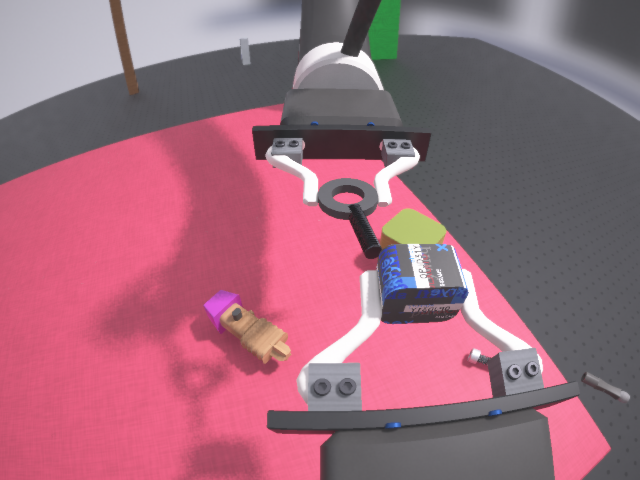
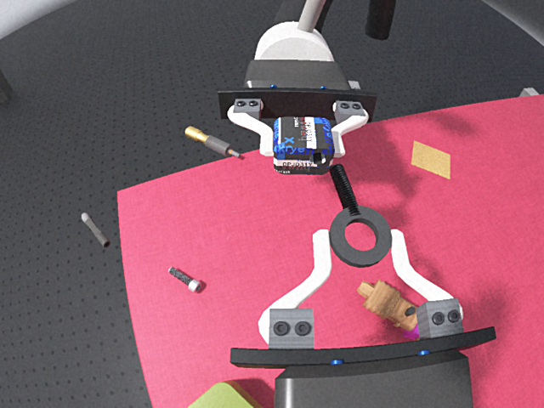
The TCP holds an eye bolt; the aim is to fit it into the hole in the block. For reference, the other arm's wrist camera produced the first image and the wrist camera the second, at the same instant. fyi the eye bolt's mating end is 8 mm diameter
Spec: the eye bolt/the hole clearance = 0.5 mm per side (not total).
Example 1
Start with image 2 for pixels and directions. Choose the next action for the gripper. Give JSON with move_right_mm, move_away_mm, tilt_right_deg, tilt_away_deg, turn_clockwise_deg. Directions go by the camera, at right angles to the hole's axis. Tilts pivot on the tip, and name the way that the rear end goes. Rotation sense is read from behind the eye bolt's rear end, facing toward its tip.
{"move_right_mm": -8.8, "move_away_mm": -4.3, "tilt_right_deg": -11, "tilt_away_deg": -7, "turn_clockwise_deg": 0}
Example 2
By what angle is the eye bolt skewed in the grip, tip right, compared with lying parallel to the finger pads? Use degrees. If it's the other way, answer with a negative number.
-12
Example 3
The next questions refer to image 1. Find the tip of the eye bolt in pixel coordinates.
(373, 252)
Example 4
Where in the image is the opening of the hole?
(398, 256)
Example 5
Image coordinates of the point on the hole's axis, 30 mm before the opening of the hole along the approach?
(388, 207)
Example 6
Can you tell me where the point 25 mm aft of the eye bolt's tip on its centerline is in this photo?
(356, 215)
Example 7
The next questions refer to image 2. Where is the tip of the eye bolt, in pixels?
(335, 167)
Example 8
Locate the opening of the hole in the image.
(317, 158)
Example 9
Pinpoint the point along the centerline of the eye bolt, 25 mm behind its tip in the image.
(351, 209)
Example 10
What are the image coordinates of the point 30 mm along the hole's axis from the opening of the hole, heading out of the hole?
(322, 206)
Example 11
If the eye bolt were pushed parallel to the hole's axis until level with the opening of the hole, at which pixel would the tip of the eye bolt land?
(335, 161)
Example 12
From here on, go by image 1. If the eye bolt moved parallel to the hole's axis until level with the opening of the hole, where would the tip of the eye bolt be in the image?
(374, 260)
